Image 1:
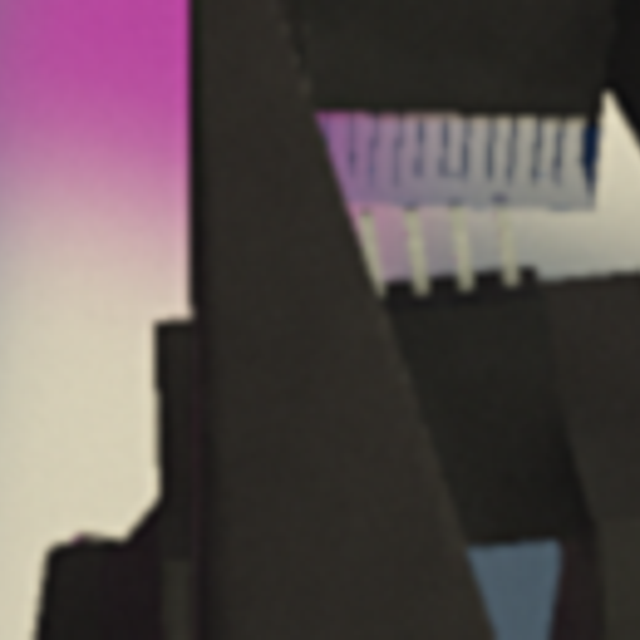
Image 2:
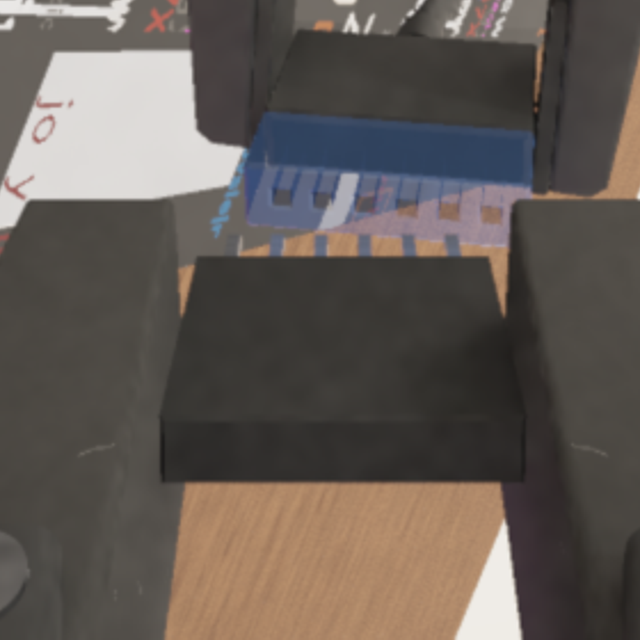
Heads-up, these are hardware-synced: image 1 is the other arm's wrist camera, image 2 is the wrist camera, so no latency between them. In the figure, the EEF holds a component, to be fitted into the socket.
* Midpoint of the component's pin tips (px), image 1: (387, 209)
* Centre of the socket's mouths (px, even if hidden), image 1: (429, 181)
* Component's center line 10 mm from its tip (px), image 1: (405, 327)
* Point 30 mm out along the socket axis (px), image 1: (408, 478)
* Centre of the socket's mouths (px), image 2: (384, 207)
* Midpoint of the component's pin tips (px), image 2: (342, 240)
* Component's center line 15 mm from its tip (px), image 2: (342, 338)
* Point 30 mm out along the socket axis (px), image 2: (321, 503)
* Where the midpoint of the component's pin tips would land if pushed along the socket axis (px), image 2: (349, 213)
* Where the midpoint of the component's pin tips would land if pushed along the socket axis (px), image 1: (390, 173)
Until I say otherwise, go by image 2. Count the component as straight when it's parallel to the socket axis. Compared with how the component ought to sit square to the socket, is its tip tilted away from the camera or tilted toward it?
Away from the camera
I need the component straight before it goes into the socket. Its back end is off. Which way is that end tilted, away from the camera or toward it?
Toward the camera.
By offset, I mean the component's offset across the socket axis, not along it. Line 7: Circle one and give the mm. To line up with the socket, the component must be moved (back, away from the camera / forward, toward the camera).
Forward, toward the camera, 1.4 mm
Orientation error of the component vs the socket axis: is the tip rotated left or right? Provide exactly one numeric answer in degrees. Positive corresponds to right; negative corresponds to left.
-7
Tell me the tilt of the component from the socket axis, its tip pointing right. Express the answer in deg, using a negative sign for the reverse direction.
-7
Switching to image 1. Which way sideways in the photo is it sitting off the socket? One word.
left
